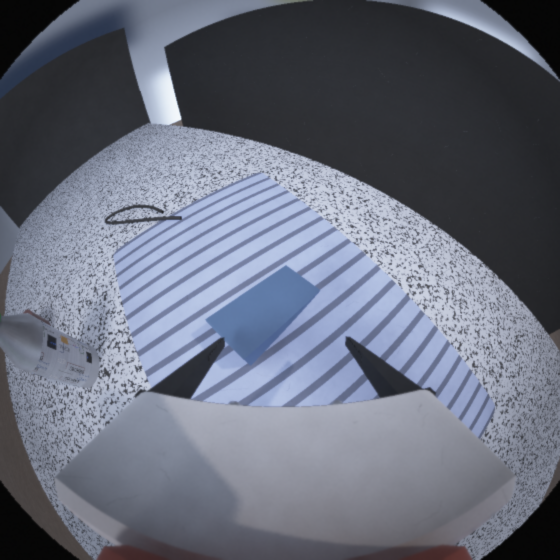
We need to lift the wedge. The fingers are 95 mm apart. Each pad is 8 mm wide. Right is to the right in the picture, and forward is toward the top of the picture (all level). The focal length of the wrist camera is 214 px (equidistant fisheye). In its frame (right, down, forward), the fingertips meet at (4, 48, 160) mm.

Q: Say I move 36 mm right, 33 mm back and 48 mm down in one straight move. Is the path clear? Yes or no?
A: Yes
